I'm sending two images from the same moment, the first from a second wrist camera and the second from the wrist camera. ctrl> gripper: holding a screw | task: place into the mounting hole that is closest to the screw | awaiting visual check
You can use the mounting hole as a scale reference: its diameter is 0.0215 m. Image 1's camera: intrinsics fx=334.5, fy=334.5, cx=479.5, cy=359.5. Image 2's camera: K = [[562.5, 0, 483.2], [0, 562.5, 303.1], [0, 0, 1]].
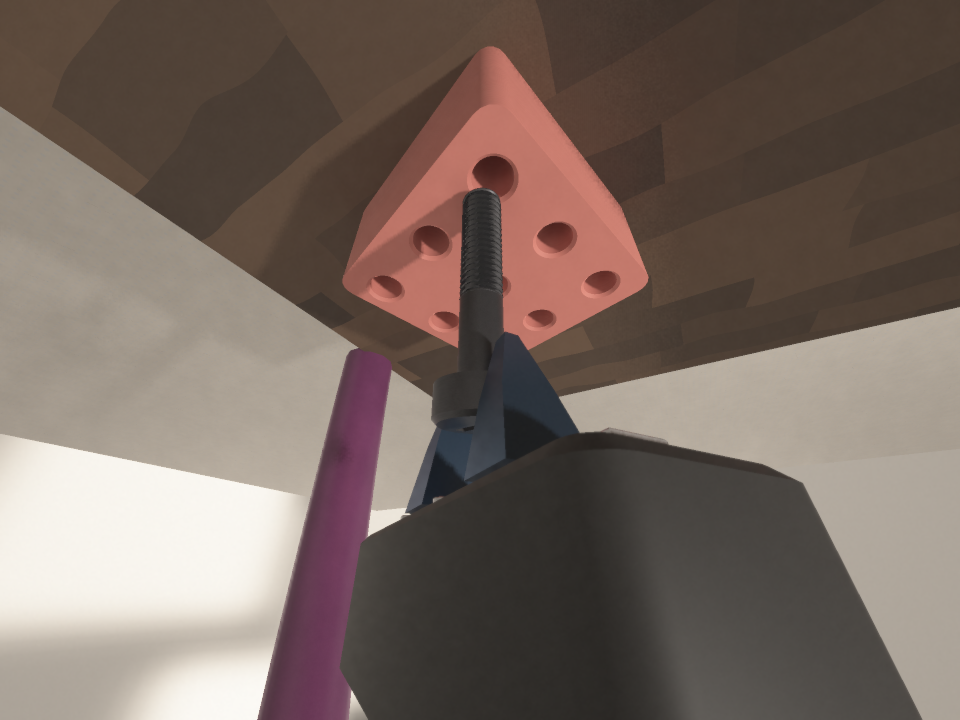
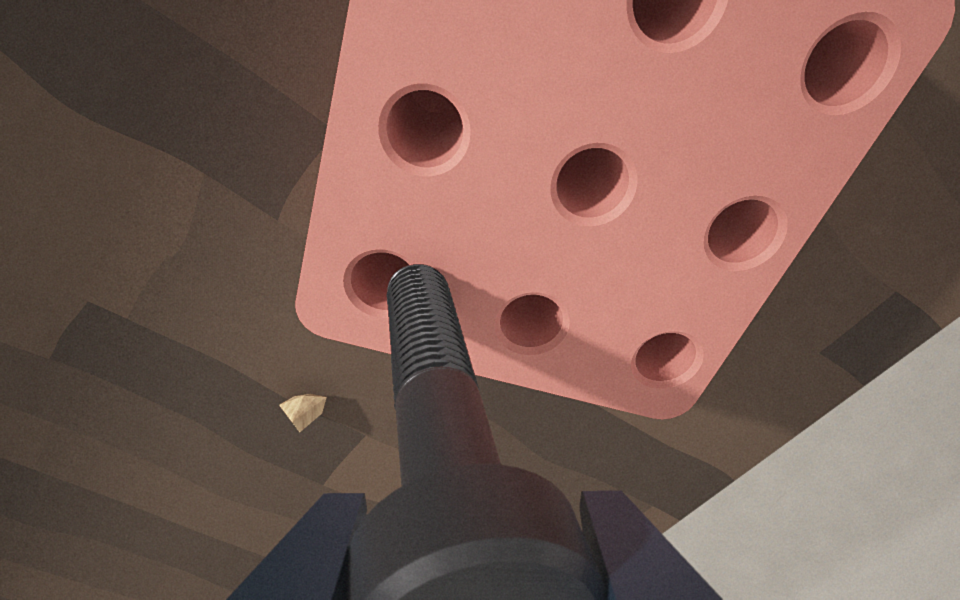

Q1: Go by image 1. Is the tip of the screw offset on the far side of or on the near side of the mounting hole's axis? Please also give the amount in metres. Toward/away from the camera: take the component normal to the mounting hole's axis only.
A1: far side, 0.0097 m
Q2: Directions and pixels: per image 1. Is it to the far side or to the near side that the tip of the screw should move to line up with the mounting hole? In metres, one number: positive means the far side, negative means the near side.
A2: -0.0097
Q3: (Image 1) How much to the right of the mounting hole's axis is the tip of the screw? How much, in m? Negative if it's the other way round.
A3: -0.0058
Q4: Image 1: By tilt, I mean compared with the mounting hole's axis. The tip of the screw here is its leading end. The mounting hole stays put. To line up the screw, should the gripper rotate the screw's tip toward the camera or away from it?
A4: Rotate the tip 10° away from the camera.
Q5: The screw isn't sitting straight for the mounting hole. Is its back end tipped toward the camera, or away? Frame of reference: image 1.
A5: Away
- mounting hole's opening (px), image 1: (492, 180)
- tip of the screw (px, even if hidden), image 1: (481, 202)
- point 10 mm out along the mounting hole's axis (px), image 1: (493, 192)
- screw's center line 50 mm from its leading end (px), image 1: (481, 284)
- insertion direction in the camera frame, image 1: [0.00, -0.84, 0.54]
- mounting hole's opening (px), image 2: (383, 285)
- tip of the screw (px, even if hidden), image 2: (417, 290)
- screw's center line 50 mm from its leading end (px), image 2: (434, 380)
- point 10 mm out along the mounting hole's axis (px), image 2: (378, 301)
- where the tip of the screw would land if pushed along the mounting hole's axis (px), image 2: (418, 286)
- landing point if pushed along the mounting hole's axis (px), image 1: (481, 199)
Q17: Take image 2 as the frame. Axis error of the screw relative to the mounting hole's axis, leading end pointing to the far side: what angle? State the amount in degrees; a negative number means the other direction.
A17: 6
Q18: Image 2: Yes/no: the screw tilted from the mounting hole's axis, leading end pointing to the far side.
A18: yes
